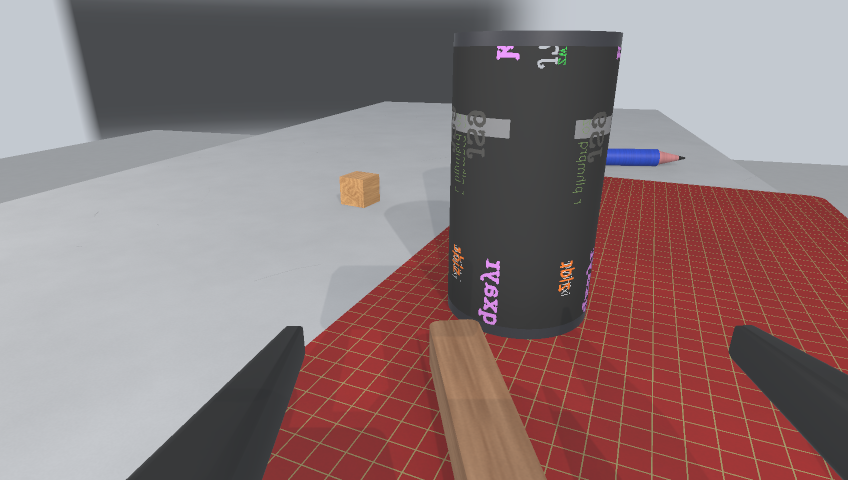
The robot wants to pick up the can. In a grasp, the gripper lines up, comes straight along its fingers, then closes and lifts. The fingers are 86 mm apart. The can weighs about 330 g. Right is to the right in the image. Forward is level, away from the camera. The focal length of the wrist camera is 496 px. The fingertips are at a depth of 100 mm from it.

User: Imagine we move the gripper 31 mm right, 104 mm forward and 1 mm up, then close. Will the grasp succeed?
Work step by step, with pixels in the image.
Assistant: Open fingertips: (442, 196) and (658, 196)
Their height above the table: 62 mm
Way in: clear.
The fingers overlap it by 6 mm from their tips.
They only catch its edge, so the first finger pushes it aside.
Answer: No
